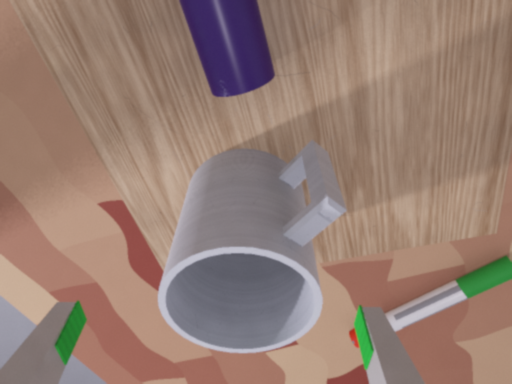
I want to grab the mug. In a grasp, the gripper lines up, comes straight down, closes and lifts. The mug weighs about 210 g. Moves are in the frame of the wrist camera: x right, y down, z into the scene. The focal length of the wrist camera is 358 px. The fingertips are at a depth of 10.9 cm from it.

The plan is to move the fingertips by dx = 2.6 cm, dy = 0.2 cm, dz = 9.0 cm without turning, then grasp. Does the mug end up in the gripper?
Yes

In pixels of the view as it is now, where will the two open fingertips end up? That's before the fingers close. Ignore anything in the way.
(207, 259) and (357, 262)

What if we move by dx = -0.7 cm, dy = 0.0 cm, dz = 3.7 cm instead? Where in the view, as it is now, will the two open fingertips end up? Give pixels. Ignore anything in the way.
(110, 280) and (314, 283)

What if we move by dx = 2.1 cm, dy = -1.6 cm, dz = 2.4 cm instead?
(172, 244) and (395, 248)

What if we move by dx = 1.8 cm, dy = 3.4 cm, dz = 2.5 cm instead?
(164, 377) and (385, 381)

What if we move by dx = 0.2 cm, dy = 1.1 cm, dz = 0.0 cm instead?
(88, 346) and (361, 350)

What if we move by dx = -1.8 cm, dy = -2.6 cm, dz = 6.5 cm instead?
(111, 213) and (281, 216)

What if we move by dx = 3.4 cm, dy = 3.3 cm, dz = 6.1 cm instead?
(218, 337) and (392, 340)
